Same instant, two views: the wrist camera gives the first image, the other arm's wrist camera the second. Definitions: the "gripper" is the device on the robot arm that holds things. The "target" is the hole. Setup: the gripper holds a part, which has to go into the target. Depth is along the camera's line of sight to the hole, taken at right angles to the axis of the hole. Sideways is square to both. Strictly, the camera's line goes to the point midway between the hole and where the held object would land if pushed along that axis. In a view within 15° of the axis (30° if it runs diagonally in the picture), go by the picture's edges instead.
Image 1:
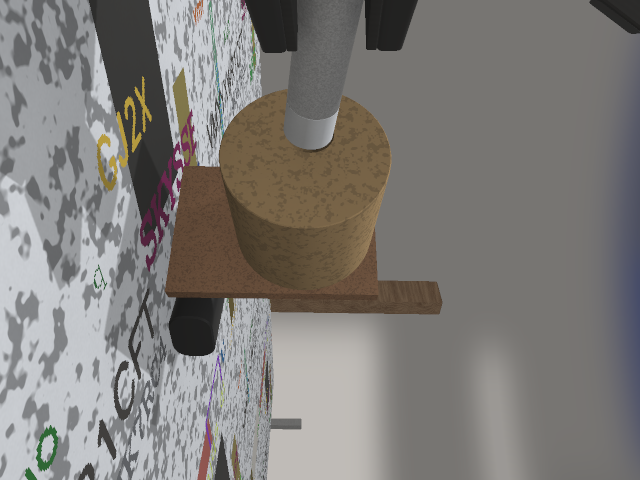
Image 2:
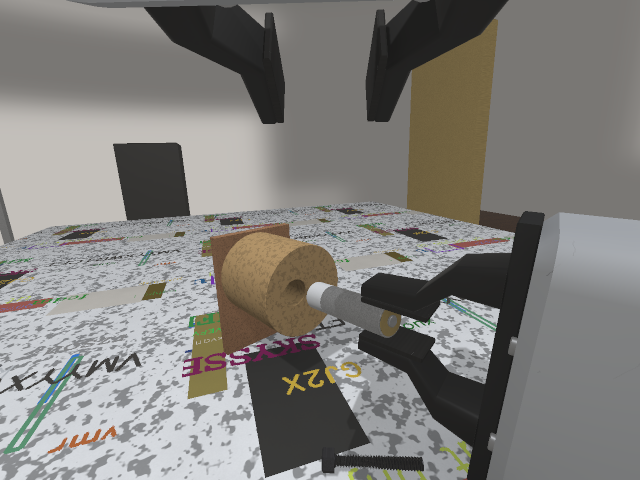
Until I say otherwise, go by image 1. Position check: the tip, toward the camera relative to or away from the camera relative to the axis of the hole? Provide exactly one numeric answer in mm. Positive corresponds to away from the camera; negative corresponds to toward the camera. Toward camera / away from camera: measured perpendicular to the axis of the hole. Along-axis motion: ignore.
-7.2
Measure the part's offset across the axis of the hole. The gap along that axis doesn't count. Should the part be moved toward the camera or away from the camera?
away from the camera
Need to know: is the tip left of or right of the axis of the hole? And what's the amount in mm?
left, 0.7 mm
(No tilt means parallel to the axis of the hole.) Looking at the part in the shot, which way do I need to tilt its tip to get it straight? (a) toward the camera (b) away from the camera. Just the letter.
b
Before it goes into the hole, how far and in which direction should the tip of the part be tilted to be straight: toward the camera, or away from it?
5° away from the camera
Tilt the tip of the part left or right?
Right
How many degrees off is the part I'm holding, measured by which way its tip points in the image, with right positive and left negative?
-6°
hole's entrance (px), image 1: (310, 133)
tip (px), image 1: (308, 131)
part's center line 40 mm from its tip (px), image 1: (329, 4)
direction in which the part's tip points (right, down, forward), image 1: [-0.14, 0.52, 0.84]
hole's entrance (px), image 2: (295, 292)
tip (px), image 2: (317, 294)
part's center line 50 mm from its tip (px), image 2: (391, 320)
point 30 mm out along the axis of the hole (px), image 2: (334, 310)
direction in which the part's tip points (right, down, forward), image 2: [-0.61, -0.07, 0.79]
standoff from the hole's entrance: 9.7 mm
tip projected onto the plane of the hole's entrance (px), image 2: (305, 290)
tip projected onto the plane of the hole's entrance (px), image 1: (307, 152)
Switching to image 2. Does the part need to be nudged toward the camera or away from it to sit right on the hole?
Toward it
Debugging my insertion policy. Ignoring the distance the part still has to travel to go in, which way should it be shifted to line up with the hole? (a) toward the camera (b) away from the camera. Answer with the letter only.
a
